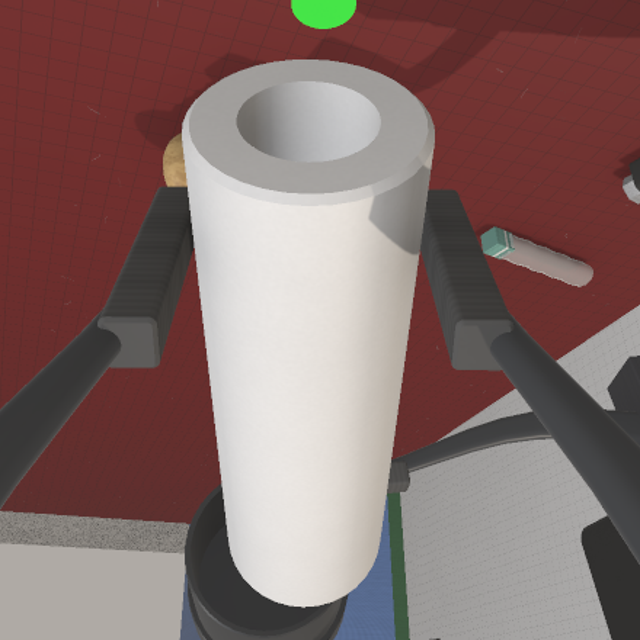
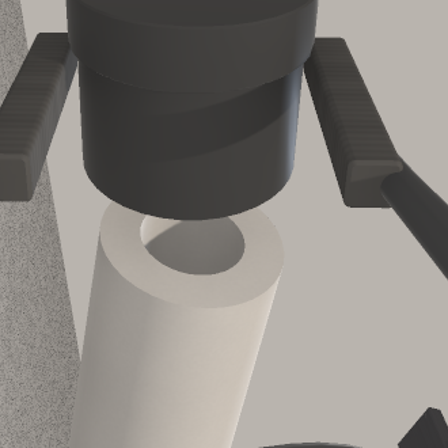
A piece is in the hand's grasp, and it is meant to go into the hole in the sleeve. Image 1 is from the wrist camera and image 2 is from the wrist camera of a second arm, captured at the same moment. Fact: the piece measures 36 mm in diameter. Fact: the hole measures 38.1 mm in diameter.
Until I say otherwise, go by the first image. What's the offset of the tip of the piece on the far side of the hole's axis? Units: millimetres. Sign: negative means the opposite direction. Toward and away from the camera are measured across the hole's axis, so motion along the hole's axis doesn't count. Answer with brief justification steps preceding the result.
The first image: tip at (304, 528), hole at (267, 546)
The second image: tip at (192, 236), hole at (188, 153)
Let g be the gap along the axis, d the offset away from the first image's camera, and s the offset to the right in the first image
s ≈ 8.9 mm
In the first image it looks 3.3 mm out along the axis: 0.31 g + 0.95 d - 0.06 s = 3.3
In the second image it looks 15.8 mm out along the axis: 0.83 g + 0.06 d + 0.56 s = 15.8
Solving: g = 13.0 mm, d = -0.2 mm
So: -0.2

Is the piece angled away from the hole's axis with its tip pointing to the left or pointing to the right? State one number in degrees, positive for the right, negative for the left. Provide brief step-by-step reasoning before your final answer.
Tip at (304, 528)
50 mm back along its center line: (305, 401)
If it were straight, that would be at (310, 434)
The difference has a component of 4.9 px to the left
At about 5.18 px/mm, that's 4.9 / 5.18 = 0.9 mm
Its back end leans asin(0.9 / 50) = 1° that way, so its tip points to the right
So: 1

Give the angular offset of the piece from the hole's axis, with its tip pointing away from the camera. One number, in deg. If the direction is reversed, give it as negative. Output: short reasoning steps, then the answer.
Tip at (304, 528)
50 mm back along its center line: (305, 401)
If it were straight, that would be at (310, 434)
The difference has a component of 34.6 px further from the camera
At about 4.79 px/mm, that's 34.6 / 4.79 = 7.2 mm
Its back end leans asin(7.2 / 50) = 8° that way, so its tip points nearer to the camera
So: -8
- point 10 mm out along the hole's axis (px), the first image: (267, 532)
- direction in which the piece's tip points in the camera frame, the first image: [-0.02, 0.77, 0.64]
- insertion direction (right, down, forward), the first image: [-0.04, 0.66, 0.75]
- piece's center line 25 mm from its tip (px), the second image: (172, 329)
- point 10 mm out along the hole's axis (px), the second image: (187, 195)
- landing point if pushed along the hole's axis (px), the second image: (194, 180)
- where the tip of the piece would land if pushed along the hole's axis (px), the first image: (303, 547)

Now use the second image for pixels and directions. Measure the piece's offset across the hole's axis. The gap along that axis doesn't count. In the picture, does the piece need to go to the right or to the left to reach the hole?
It needs to go to the left.
